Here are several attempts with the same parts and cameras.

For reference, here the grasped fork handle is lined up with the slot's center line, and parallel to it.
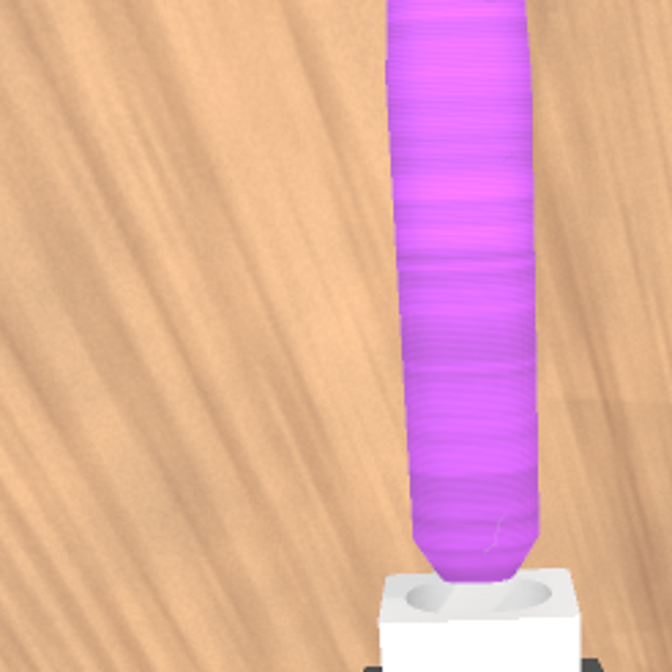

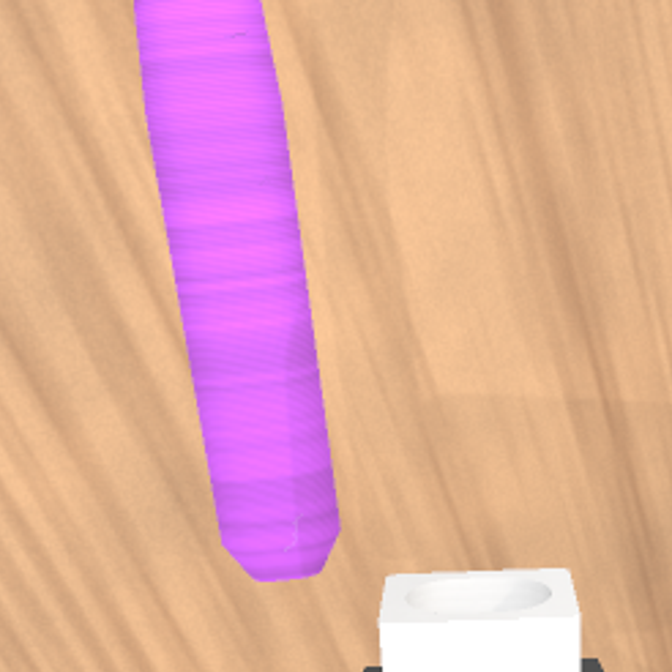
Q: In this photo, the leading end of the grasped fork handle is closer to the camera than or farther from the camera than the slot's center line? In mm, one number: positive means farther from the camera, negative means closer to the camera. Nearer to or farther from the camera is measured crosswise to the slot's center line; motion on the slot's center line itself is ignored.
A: +9.1
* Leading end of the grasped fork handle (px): (287, 572)

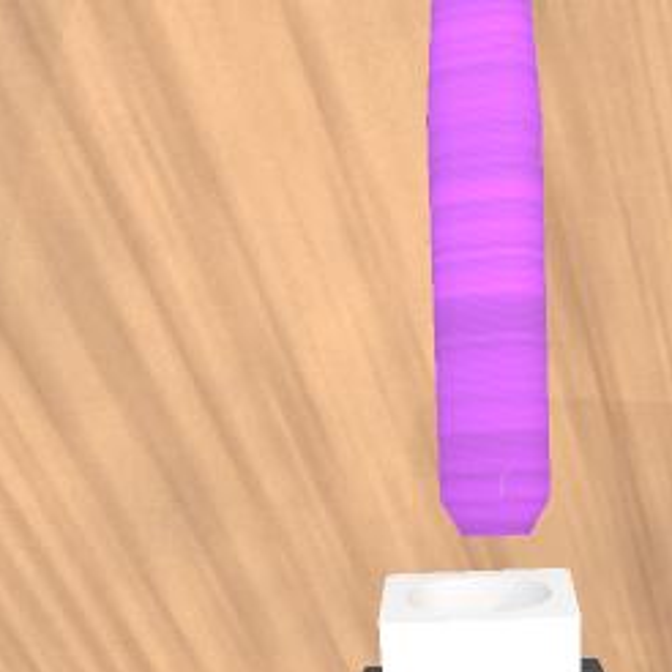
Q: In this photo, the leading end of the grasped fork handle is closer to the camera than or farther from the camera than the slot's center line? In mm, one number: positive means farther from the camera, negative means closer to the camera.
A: +15.7
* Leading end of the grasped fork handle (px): (496, 536)

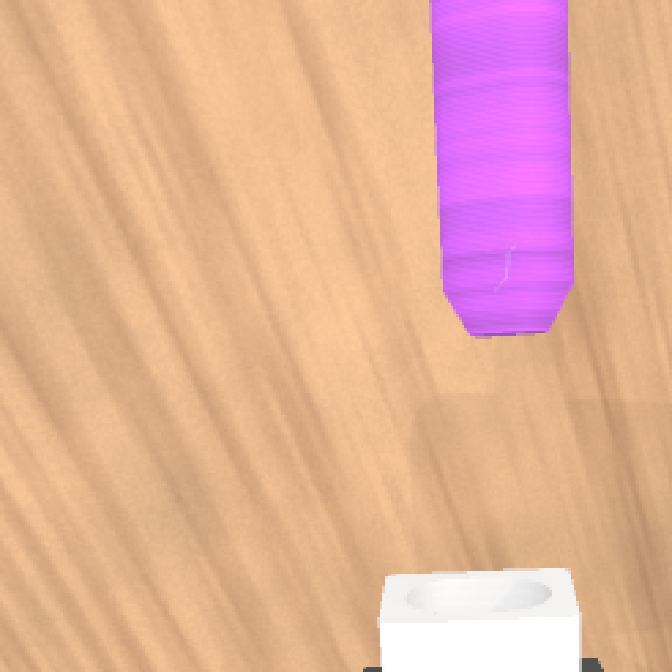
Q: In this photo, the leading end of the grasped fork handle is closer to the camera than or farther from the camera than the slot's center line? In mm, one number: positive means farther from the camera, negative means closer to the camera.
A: +0.2
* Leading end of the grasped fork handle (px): (509, 333)

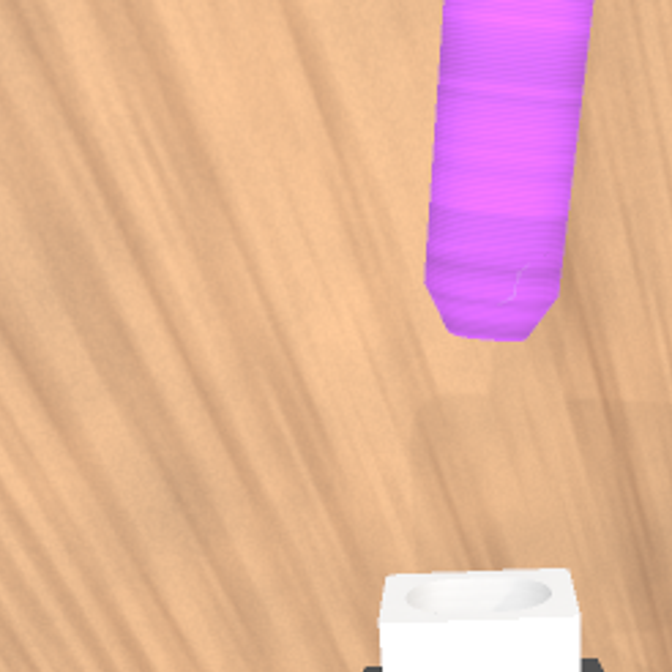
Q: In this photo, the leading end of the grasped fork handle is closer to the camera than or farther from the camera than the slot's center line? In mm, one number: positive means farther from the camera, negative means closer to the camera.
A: +1.9
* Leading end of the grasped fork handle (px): (487, 333)

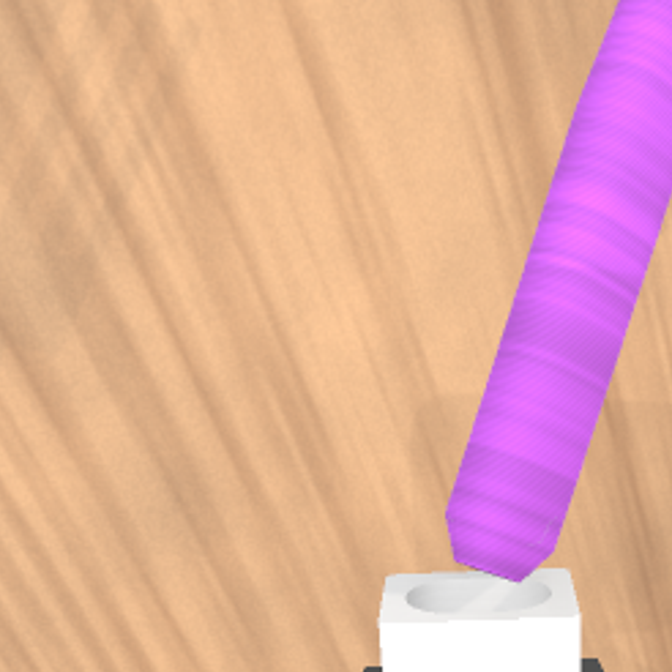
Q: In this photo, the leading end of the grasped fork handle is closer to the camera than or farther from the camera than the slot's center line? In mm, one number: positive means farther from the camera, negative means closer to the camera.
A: +0.1
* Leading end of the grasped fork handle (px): (487, 572)
